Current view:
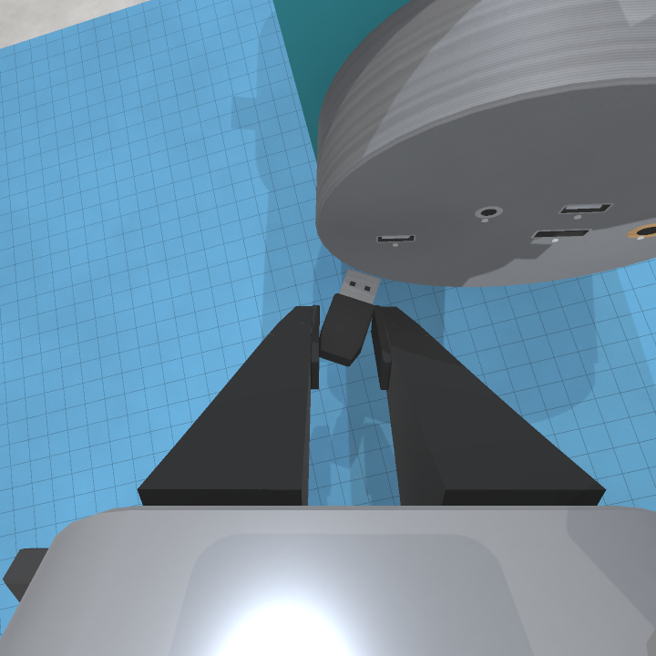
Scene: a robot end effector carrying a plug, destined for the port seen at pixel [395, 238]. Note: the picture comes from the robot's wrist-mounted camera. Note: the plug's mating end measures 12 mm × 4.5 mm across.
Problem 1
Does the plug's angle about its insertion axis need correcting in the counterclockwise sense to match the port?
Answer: Yes.
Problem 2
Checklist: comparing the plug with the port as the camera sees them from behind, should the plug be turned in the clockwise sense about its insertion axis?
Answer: No
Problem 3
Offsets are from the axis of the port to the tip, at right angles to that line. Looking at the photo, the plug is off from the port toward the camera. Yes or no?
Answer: No
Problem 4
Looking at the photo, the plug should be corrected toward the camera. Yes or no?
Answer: Yes
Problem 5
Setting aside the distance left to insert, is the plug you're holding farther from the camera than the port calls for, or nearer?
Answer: Farther
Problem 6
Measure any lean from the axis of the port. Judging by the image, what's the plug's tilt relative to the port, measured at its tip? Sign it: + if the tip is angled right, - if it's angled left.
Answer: 15°
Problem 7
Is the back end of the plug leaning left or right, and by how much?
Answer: Left, 15°
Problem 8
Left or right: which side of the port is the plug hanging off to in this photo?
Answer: left
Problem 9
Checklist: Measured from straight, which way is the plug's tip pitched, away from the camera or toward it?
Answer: The tip is pitched 18° away from the camera.
